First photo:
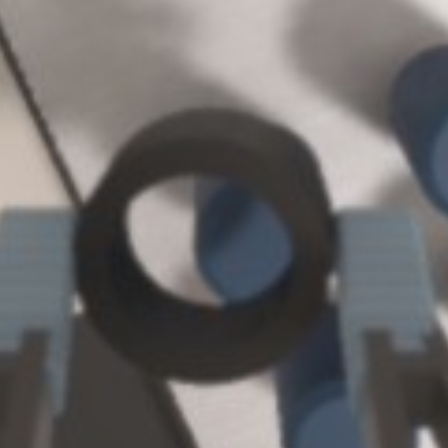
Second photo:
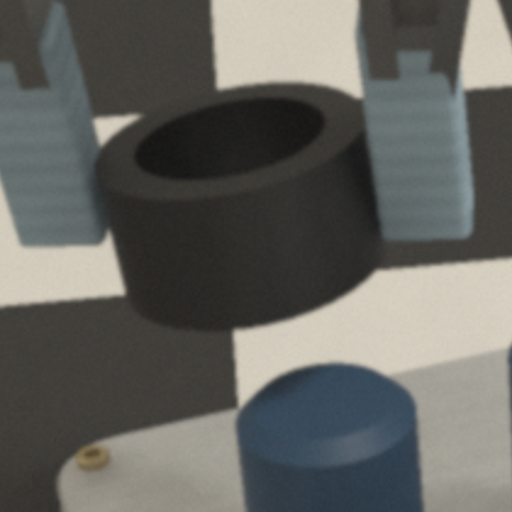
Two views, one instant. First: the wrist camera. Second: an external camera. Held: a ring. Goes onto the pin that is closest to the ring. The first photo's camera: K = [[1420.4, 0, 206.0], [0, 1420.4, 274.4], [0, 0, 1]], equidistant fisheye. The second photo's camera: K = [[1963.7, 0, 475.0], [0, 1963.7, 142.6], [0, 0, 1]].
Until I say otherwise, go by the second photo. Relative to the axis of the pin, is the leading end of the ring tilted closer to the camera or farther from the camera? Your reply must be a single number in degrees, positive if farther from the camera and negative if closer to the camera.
-1
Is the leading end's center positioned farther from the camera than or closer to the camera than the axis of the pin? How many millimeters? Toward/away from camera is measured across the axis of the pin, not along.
Farther, 8.5 mm
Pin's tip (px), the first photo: [267, 249]
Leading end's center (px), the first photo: [213, 224]
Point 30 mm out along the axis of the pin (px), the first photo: [278, 335]
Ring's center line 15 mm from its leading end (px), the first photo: [200, 264]
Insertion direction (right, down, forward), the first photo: [0.00, -0.33, 0.94]
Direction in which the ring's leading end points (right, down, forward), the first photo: [0.10, -0.33, 0.94]
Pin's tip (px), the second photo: [324, 399]
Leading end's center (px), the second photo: [258, 265]
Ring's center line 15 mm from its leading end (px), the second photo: [230, 139]
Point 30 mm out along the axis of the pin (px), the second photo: [299, 144]
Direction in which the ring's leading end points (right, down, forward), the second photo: [0.15, 0.90, 0.40]
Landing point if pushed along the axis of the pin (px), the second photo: [269, 365]
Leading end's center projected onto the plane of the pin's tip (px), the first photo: [212, 195]
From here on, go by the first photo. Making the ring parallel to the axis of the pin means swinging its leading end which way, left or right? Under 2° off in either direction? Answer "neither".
Left
